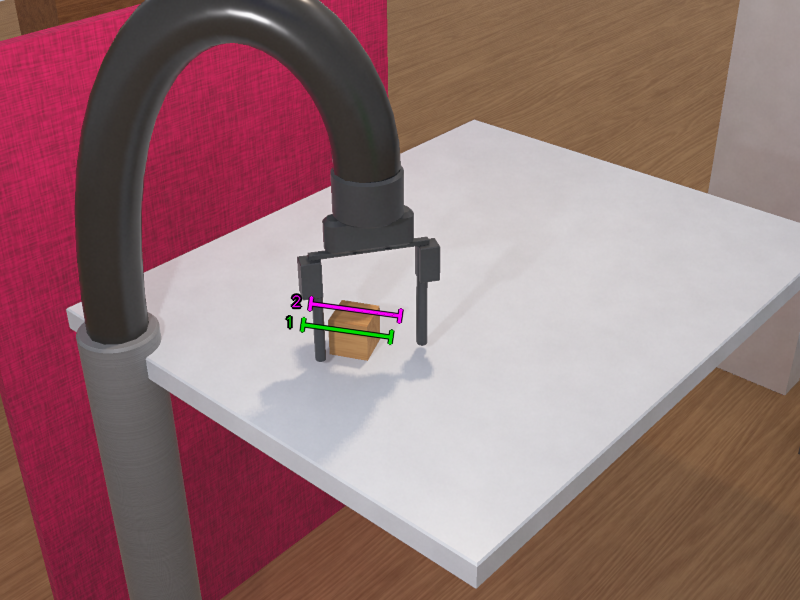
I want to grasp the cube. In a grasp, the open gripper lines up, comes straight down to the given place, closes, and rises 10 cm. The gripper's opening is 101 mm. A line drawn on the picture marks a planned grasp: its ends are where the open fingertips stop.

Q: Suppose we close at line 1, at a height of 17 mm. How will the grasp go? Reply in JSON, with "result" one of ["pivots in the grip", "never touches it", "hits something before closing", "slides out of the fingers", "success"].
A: {"result": "success"}
